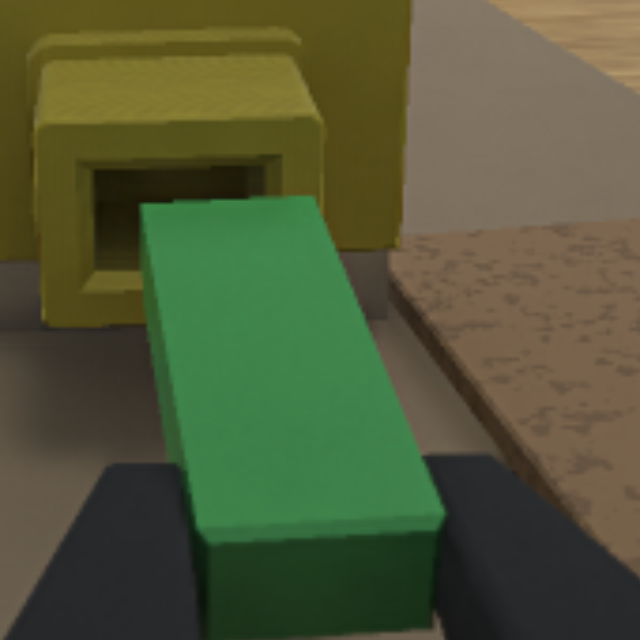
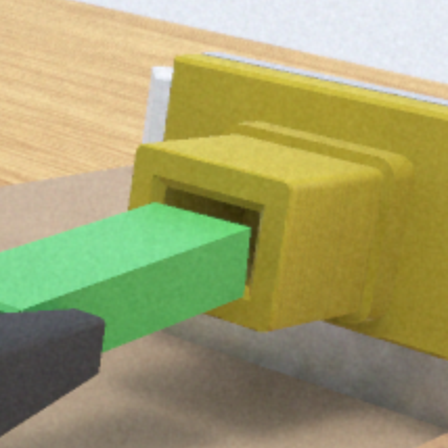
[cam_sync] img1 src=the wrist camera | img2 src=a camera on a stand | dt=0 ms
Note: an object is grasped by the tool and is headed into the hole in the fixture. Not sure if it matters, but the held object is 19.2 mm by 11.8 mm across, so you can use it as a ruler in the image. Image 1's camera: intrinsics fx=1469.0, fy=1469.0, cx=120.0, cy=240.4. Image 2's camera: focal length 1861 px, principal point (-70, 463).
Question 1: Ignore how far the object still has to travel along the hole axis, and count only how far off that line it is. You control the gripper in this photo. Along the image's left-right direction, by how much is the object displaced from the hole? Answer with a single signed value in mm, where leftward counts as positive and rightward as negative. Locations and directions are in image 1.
-4.8 mm
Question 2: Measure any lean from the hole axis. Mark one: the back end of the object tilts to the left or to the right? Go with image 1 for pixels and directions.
right
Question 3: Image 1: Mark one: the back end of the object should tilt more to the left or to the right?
left
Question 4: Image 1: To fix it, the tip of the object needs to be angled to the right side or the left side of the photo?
It needs to be angled to the right side.
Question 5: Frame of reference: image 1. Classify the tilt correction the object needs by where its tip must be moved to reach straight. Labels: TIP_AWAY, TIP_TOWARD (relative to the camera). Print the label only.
TIP_AWAY
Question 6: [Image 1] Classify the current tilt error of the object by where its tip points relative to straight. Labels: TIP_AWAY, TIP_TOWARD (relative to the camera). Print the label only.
TIP_TOWARD
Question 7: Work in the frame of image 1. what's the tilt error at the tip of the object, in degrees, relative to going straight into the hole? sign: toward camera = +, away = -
+6°
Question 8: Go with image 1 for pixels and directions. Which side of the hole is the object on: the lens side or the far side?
the far side
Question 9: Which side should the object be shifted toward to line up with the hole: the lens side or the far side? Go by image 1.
the lens side
